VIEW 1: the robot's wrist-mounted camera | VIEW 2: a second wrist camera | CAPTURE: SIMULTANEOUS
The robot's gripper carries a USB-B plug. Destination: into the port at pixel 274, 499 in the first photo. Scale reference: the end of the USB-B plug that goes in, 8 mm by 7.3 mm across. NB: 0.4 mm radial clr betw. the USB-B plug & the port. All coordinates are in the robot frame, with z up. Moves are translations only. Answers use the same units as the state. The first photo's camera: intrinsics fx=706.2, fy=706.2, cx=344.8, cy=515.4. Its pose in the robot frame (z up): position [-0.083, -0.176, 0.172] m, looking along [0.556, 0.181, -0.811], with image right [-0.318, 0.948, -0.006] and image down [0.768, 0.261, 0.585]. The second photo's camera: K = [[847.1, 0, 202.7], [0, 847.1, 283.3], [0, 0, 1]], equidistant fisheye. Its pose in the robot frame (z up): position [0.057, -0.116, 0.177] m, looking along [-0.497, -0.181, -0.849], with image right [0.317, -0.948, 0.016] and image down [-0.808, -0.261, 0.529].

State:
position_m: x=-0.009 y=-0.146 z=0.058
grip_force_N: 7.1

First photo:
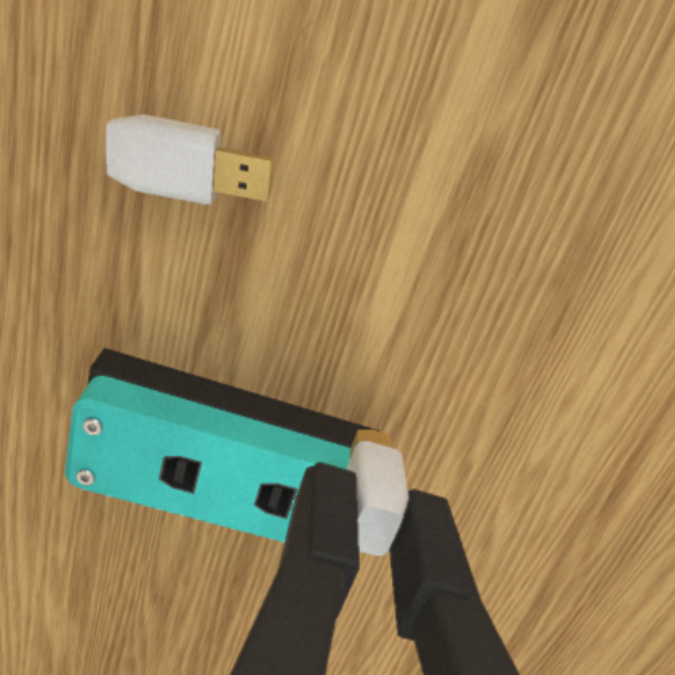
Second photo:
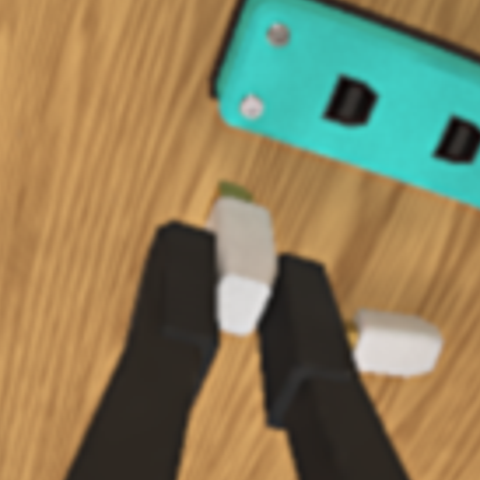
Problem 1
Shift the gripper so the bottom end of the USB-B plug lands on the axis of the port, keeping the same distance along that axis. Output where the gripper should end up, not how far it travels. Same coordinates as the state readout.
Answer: x=0.016 y=-0.162 z=0.058

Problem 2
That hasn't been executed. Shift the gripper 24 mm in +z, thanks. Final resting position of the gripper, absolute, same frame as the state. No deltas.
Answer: x=-0.009 y=-0.146 z=0.082

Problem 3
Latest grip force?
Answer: 7.1 N
